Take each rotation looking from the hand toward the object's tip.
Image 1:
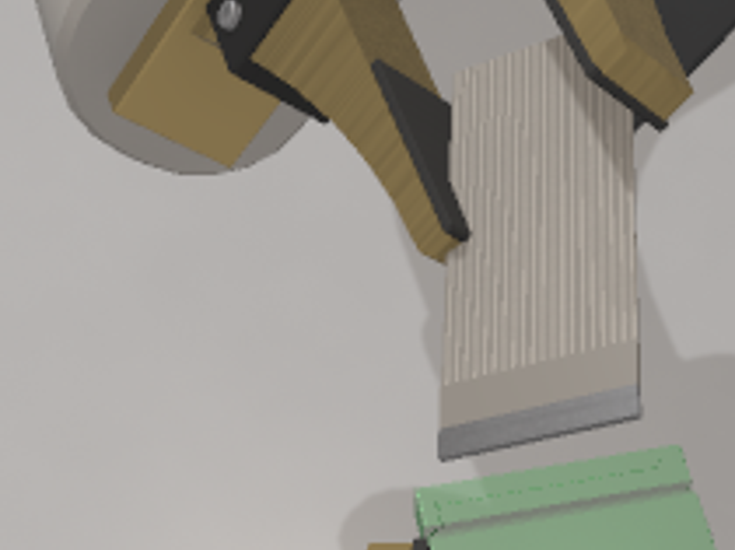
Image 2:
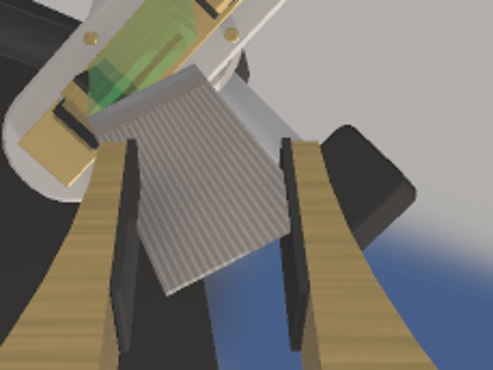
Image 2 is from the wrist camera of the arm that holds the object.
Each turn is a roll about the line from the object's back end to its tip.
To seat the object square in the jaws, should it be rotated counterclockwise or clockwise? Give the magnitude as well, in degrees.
20° clockwise

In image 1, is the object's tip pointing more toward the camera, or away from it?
toward
